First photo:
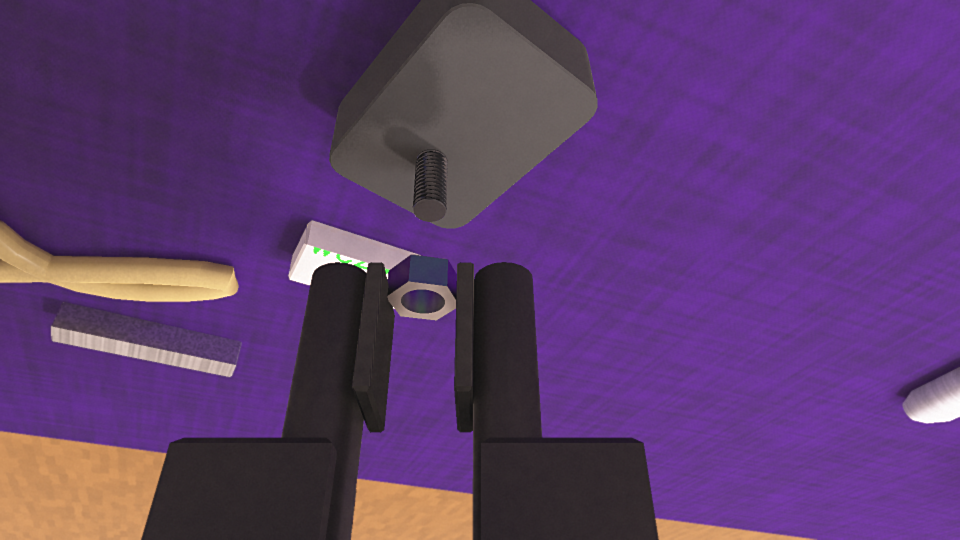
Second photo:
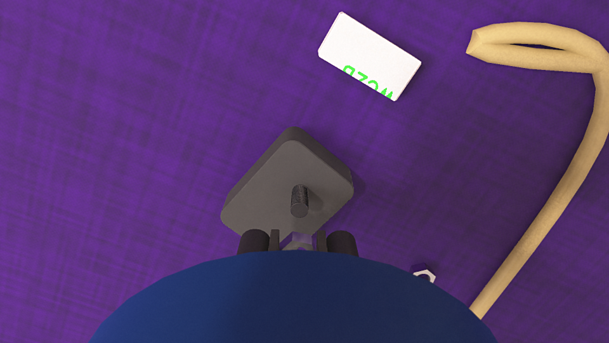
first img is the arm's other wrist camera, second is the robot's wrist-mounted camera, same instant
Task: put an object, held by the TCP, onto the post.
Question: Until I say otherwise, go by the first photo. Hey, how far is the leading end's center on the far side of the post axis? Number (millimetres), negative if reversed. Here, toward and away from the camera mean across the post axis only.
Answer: -2.6
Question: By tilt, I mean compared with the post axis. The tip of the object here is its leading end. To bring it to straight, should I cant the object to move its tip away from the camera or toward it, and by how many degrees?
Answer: Tip away from the camera, 3°
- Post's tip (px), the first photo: (429, 211)
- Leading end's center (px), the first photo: (424, 273)
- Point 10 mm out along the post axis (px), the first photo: (427, 255)
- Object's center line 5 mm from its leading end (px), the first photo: (423, 301)
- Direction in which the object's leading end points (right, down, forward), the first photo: [0.00, -0.81, 0.59]
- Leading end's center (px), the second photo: (298, 246)
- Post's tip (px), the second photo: (299, 210)
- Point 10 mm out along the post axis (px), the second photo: (298, 227)
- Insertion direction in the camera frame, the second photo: [0.01, -0.43, 0.90]
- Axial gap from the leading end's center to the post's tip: 15.7 mm
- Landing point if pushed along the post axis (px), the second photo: (299, 217)
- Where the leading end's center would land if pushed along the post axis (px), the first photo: (428, 200)
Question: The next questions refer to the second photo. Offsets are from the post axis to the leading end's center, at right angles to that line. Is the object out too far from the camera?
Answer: Yes
